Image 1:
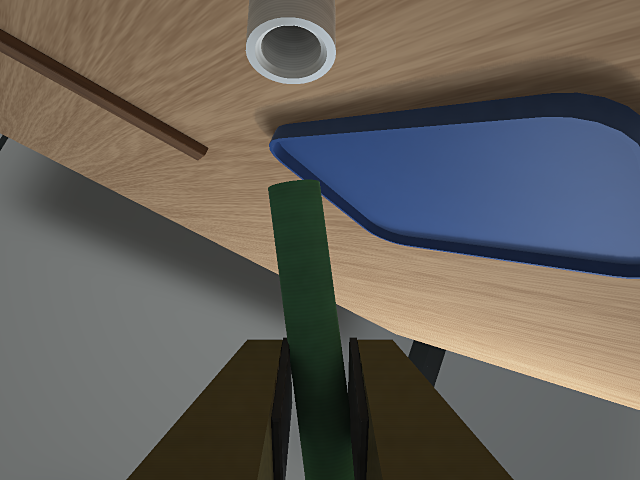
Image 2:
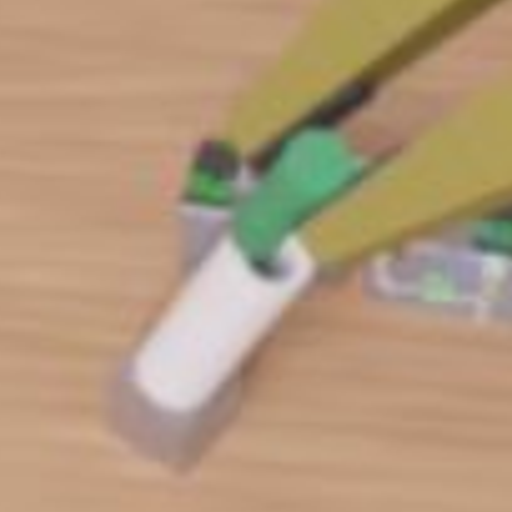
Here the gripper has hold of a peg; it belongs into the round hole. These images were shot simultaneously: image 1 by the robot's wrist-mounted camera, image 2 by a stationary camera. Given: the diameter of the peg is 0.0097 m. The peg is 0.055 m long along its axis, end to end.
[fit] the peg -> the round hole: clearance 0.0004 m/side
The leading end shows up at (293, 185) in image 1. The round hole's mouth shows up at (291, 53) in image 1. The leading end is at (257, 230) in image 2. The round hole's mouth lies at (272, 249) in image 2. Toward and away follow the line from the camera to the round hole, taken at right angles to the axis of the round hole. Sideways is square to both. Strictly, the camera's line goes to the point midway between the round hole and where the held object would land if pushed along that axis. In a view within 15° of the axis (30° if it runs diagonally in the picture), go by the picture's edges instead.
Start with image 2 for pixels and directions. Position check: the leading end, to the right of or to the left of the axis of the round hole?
left
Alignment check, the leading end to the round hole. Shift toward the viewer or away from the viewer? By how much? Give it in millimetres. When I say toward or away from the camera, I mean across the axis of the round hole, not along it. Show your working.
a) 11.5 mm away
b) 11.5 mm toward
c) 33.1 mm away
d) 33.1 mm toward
Image 2: leading end at (257, 230), round hole at (272, 249)
Image 1: leading end at (293, 185), round hole at (291, 53)
Let g be the gap along the axis, d the offset away from image 2's camera, and s the offset to the right in image 2
s ≈ -4.0 mm
In image 2 it looks 0.9 mm out along the axis: 0.54 g + 0.84 d + 0.01 s = 0.9
In image 1 it looks 22.5 mm out along the axis: 0.73 g - 0.61 d - 0.29 s = 22.5
Solving: g = 19.6 mm, d = -11.5 mm
Answer: a
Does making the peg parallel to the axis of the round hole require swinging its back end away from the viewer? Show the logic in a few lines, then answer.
If it were straight, the peg would be seen about 33° from end-on
It's seen about 14° from end-on
Its back end leans 33 - 14 = 19° toward the viewer, so its leading end points away from the viewer
Answer: yes
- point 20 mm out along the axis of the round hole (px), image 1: (288, 153)
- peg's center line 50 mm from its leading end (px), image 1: (329, 456)
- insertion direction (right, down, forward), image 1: [0.00, -0.94, 0.34]
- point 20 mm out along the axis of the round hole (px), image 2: (312, 199)
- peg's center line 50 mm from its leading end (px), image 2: (311, 169)
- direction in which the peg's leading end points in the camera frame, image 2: [-0.18, 0.29, 0.94]
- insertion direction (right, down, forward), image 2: [-0.35, 0.52, 0.78]
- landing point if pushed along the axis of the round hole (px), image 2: (219, 279)
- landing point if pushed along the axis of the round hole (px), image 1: (295, 98)
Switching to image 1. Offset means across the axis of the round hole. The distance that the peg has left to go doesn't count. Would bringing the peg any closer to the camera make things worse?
No
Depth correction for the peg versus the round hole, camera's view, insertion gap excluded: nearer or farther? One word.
nearer
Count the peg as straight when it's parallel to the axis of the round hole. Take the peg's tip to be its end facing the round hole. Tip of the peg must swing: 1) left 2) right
2
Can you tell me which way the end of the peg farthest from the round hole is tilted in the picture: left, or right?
Right
